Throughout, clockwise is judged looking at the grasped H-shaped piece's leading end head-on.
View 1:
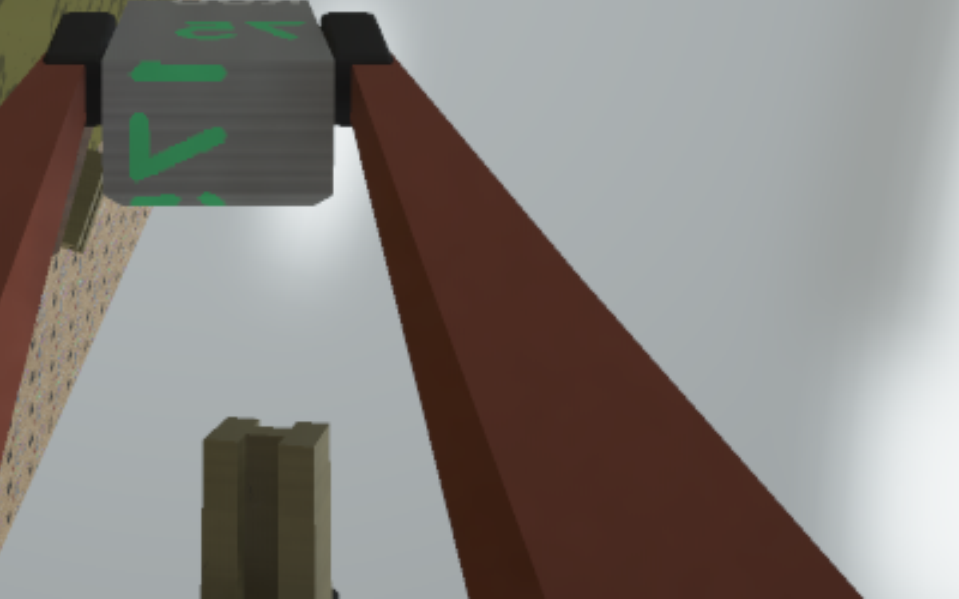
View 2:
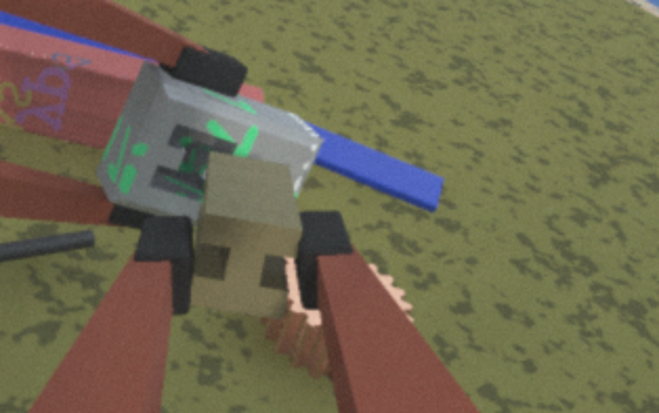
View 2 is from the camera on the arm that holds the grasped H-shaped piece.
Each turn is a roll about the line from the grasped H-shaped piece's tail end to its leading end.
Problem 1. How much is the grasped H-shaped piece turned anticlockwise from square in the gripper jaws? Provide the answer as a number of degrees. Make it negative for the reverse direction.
+12

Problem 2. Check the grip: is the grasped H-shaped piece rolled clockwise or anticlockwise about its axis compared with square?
anticlockwise
